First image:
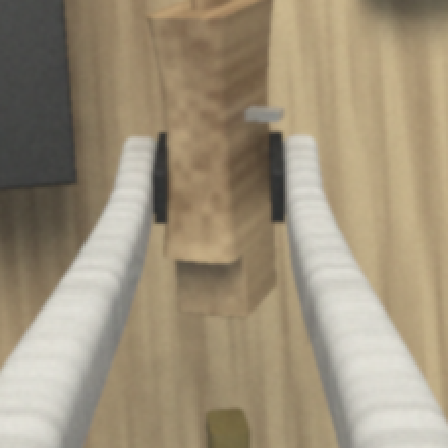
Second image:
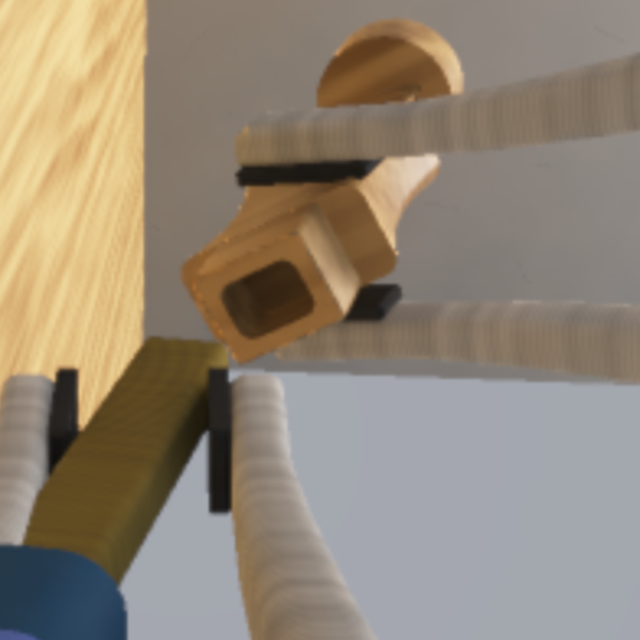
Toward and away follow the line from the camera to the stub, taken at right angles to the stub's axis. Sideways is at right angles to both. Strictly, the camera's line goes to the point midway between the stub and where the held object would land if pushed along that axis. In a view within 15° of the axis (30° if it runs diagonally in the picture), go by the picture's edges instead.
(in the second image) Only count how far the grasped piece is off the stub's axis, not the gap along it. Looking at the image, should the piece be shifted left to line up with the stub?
Yes
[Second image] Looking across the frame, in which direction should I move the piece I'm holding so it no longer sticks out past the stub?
To the left.
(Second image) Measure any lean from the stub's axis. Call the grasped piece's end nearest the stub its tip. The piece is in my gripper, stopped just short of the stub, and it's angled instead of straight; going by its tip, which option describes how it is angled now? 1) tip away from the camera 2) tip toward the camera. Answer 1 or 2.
1
